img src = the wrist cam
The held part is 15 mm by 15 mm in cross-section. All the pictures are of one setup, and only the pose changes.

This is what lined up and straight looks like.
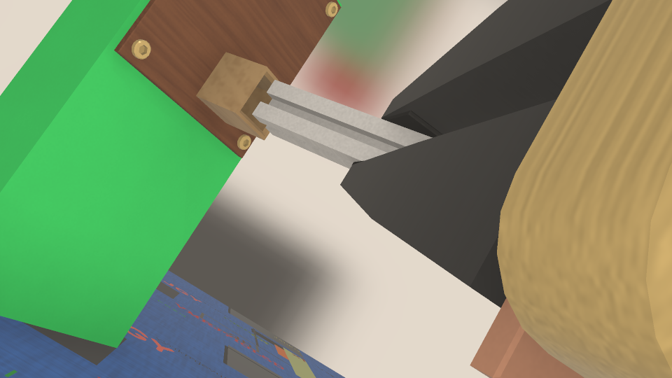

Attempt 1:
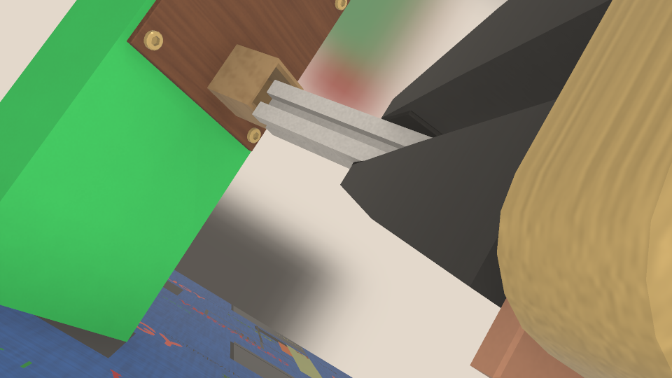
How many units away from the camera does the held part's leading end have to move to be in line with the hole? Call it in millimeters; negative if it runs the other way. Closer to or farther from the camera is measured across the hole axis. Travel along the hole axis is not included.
1.3
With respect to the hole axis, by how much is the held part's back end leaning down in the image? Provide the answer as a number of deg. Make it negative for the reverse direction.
0
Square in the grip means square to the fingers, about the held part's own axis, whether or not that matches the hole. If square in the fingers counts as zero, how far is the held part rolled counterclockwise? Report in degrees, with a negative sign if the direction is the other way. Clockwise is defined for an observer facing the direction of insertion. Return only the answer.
0
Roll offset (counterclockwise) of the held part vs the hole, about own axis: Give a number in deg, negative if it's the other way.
0
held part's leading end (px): (273, 107)
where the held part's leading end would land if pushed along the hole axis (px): (270, 106)

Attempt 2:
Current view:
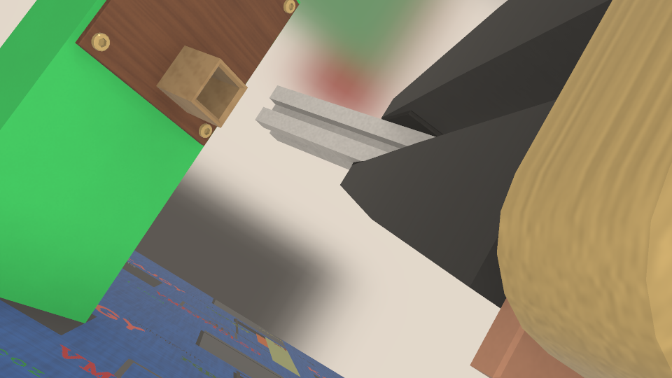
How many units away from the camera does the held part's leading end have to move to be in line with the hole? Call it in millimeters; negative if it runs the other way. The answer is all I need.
-0.9
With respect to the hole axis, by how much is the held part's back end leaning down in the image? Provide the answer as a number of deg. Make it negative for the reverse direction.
-2
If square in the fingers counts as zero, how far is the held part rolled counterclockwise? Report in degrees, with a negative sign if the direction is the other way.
0
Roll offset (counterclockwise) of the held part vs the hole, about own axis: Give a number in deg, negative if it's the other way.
0
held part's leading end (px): (277, 113)
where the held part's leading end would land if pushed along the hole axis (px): (223, 91)
